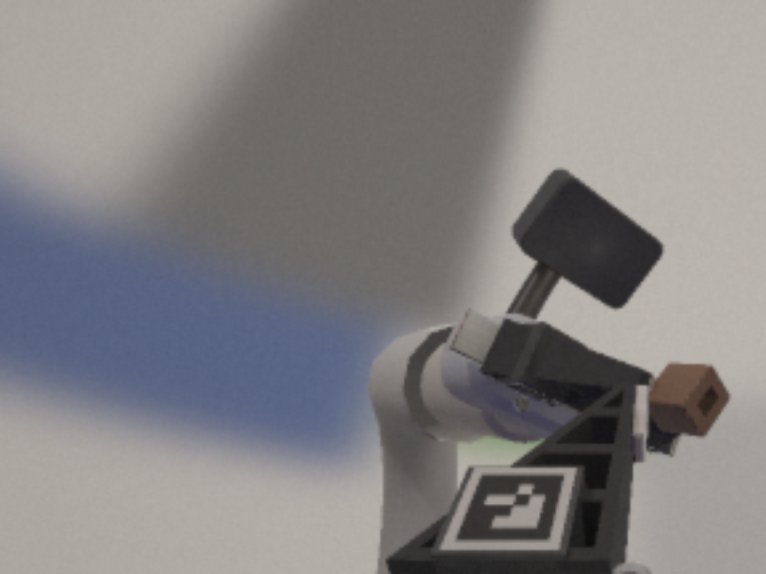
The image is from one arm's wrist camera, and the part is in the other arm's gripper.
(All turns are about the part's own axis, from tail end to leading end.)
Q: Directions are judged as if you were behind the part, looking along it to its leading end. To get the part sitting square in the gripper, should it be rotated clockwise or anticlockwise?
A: Clockwise
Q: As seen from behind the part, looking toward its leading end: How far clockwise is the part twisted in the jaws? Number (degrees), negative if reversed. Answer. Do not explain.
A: -22.1
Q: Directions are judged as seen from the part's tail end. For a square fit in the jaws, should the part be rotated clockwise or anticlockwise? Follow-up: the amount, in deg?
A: Clockwise, 22.1°
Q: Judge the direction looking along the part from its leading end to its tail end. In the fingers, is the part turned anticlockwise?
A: No
